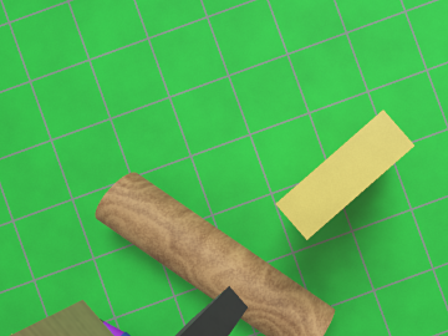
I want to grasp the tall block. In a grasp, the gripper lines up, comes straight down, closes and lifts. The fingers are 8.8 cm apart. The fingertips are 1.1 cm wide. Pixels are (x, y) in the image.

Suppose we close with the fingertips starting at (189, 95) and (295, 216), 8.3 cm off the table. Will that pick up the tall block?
No.
